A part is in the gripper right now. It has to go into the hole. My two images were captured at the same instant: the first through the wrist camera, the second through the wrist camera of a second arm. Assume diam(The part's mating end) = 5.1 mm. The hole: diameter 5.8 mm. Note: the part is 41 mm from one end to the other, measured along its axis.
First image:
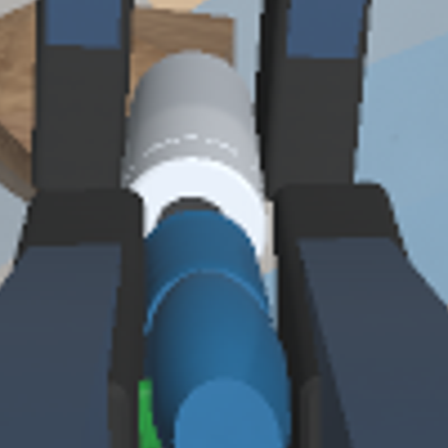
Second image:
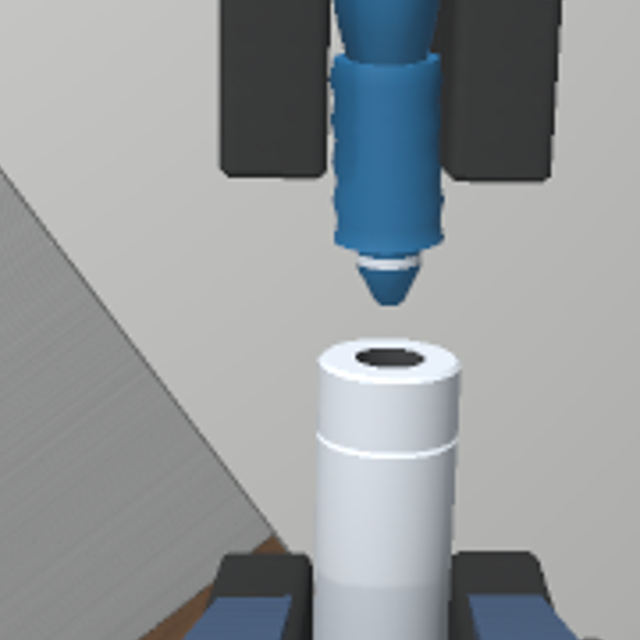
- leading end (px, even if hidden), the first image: [194, 249]
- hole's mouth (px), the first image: [191, 232]
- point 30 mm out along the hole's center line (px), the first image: [191, 365]
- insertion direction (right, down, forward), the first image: [-0.03, -0.24, 0.97]
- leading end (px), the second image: [389, 301]
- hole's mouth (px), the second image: [390, 357]
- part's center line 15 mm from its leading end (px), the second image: [387, 118]
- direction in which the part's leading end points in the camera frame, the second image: [0.00, 0.93, 0.38]
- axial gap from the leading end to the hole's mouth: 4.8 mm
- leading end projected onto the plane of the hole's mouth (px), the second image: [387, 358]
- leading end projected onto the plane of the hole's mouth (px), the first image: [194, 231]
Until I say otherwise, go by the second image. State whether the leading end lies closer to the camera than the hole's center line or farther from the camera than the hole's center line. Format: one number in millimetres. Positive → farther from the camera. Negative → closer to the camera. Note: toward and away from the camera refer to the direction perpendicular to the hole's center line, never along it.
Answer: -0.1
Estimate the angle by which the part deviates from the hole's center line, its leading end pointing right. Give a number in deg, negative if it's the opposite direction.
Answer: 2.5
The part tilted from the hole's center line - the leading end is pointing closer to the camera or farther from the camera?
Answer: farther
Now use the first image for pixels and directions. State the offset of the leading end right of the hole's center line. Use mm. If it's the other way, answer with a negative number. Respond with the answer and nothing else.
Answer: 0.2
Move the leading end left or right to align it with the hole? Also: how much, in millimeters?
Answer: 0.2 mm left
